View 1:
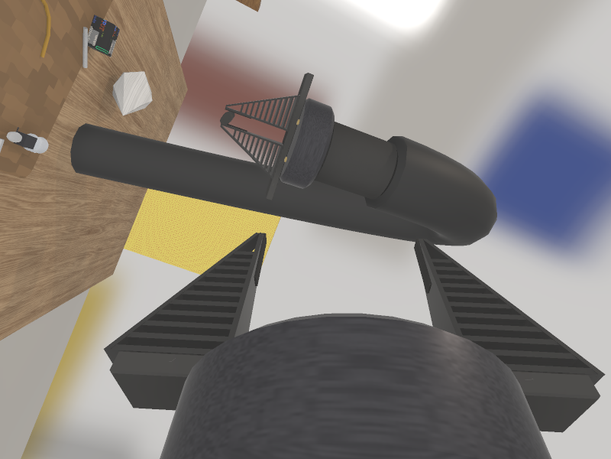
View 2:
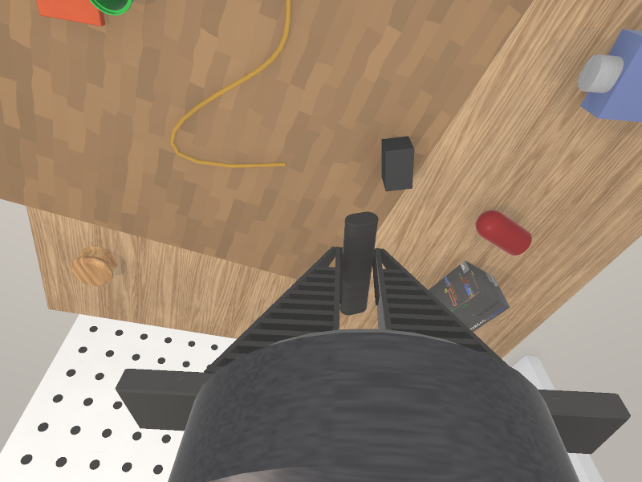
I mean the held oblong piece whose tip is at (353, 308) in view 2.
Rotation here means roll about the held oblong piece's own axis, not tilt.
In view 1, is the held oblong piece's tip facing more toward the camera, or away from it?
toward

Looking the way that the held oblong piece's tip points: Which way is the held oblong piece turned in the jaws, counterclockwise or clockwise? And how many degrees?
counterclockwise, 19°

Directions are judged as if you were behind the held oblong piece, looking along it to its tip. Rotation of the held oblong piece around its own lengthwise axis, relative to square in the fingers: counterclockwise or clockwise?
counterclockwise

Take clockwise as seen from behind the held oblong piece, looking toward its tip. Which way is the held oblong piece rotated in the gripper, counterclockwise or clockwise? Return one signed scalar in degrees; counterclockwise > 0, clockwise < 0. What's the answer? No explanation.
19

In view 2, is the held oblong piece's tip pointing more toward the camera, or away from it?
away
